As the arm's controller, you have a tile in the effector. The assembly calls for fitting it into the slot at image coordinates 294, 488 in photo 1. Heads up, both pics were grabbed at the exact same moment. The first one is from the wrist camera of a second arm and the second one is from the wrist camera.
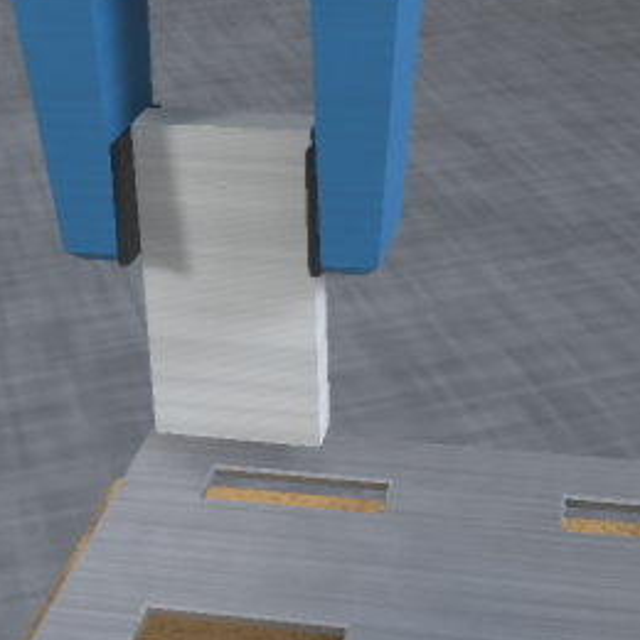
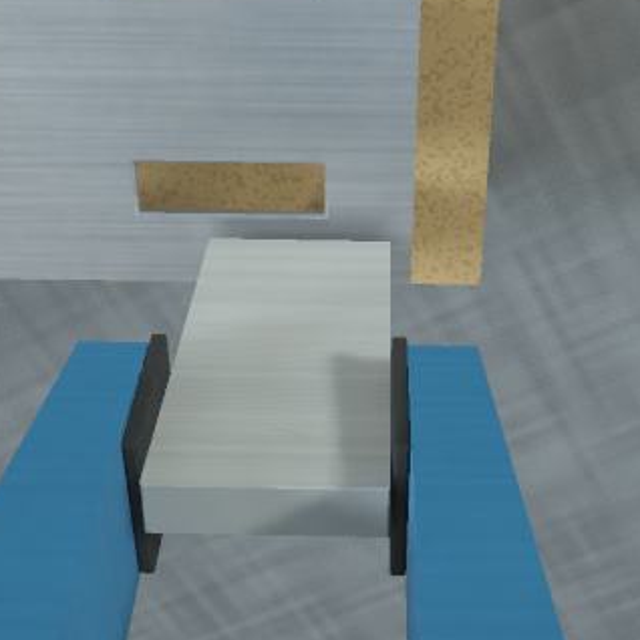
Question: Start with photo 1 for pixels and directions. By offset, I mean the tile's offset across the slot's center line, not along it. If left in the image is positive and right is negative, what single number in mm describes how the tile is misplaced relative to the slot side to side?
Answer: +6.7 mm
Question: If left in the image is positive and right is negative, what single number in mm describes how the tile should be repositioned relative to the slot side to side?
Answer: -6.7 mm
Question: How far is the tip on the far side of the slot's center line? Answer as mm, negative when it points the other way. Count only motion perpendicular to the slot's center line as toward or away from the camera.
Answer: 10.6
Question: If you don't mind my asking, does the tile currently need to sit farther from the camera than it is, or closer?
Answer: closer
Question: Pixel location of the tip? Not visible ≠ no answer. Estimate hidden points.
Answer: (242, 428)
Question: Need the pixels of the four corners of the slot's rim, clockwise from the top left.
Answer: (214, 466), (389, 481), (380, 512), (199, 496)
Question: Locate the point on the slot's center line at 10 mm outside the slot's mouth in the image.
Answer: (291, 425)
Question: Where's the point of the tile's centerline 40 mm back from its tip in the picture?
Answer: (228, 167)
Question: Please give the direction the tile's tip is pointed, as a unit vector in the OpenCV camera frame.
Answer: [0.04, 0.91, 0.42]
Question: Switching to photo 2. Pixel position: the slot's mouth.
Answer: (230, 190)
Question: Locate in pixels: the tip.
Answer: (300, 259)
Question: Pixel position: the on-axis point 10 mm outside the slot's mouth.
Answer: (221, 226)
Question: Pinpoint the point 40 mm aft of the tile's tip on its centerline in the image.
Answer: (272, 464)
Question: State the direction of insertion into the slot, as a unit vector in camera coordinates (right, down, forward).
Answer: [0.00, -0.46, 0.89]
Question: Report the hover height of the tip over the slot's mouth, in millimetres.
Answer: 3.5 mm
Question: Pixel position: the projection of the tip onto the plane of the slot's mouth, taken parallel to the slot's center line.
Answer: (301, 246)
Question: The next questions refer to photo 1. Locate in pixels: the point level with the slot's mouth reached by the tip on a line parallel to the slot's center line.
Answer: (244, 450)
